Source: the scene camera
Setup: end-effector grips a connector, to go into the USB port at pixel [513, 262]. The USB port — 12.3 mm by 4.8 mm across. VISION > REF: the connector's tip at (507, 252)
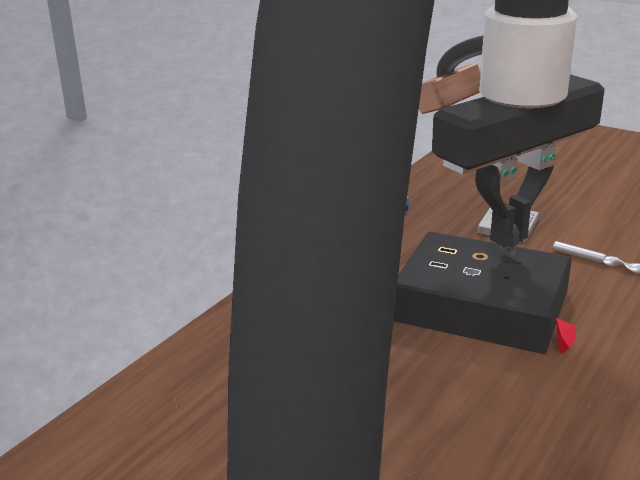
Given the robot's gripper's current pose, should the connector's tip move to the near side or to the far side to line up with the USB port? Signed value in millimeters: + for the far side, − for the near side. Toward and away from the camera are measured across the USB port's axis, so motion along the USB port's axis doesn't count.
-10.2
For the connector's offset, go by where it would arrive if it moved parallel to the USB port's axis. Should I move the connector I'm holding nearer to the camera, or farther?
I should move it nearer.
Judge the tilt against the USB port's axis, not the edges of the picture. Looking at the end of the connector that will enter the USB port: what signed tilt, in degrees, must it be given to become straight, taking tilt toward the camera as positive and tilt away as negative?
13°
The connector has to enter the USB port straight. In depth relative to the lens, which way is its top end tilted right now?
Toward the lens
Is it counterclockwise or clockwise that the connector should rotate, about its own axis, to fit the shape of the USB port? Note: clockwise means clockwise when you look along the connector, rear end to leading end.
Counterclockwise
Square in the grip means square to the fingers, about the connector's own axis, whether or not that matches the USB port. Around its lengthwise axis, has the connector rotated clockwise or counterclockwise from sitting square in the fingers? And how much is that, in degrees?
Can't tell exactly from this view: probably between 23 degrees clockwise and 8 degrees counterclockwise. A closer look or another angle would help.
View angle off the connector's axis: 49 degrees
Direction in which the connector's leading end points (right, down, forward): [0.11, 0.76, 0.64]
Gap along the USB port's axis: 3.4 mm
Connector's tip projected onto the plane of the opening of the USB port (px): (507, 255)
